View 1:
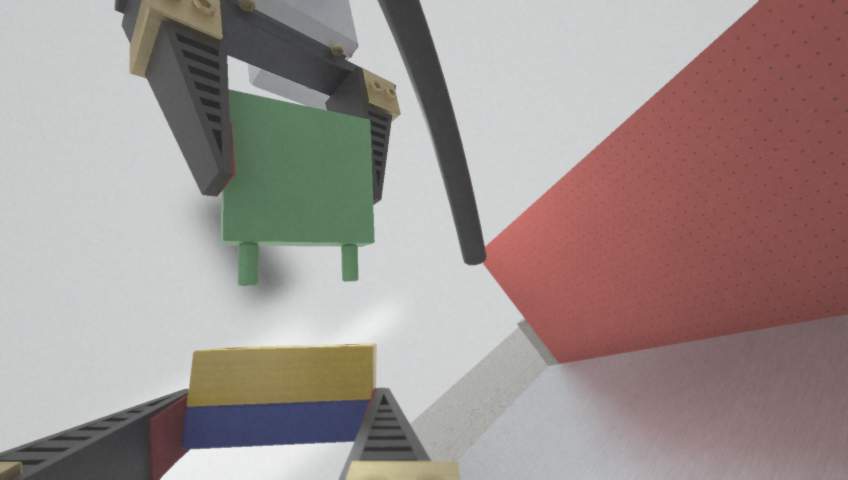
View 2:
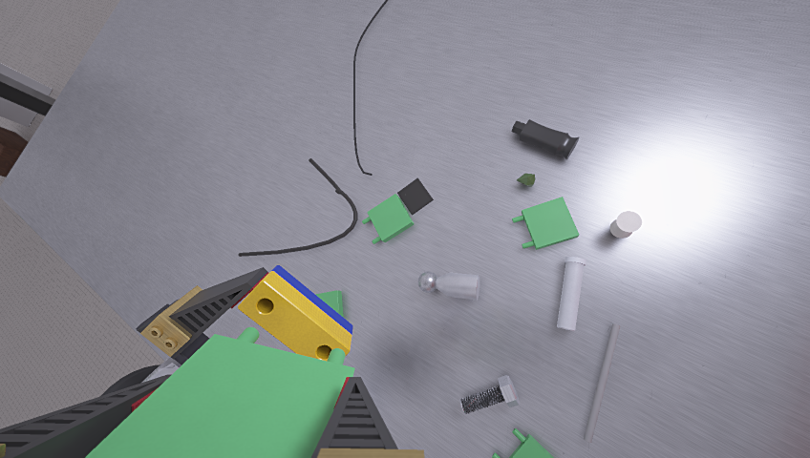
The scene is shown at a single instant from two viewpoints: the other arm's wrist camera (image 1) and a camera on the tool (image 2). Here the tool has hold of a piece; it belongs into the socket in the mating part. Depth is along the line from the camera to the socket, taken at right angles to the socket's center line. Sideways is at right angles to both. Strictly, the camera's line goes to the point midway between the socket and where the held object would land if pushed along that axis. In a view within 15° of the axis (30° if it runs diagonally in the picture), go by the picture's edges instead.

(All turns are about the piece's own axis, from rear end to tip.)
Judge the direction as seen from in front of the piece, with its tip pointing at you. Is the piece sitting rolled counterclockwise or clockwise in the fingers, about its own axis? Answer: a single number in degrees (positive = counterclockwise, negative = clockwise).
14.7
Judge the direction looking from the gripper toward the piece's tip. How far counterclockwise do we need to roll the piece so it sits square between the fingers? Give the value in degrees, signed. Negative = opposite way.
14.7
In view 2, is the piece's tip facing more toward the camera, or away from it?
away
